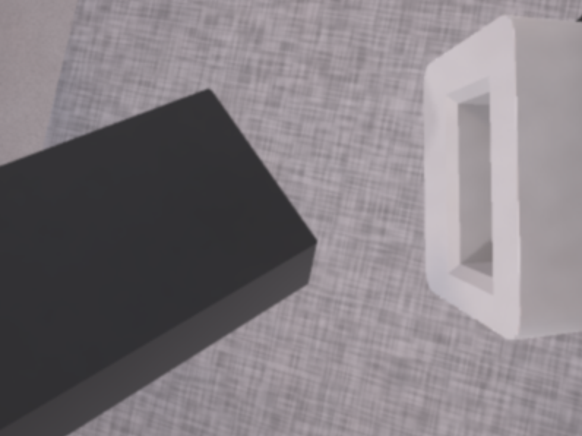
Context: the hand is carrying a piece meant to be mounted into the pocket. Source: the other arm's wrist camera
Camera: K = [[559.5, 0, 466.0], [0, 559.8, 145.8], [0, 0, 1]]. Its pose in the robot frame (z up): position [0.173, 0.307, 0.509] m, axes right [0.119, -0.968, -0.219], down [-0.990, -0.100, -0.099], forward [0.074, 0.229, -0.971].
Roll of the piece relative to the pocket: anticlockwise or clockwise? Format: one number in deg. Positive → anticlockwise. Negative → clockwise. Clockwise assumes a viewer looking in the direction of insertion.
28
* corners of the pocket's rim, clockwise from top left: (448, 103), (485, 89), (488, 281), (450, 264)

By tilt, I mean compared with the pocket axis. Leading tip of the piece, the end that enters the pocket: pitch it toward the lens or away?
Toward the lens

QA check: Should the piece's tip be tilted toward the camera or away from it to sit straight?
The tip should be tilted 14° toward the camera.

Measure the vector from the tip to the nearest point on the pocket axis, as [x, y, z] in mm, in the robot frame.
[0.0, -0.2, 0.3]
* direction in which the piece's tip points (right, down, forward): [0.73, -0.42, 0.54]

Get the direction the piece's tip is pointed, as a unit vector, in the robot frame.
[0.54, -0.54, -0.64]

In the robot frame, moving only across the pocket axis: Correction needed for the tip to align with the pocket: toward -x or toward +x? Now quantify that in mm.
0.0 mm
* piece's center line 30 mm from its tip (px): (55, 291)

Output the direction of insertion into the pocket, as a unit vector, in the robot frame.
[0.13, -0.83, -0.55]
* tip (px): (262, 188)

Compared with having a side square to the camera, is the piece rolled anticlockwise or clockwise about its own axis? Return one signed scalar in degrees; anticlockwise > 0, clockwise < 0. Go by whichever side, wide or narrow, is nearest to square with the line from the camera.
24
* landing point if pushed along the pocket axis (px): (465, 183)
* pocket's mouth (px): (466, 183)

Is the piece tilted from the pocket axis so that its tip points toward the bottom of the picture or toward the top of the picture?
up
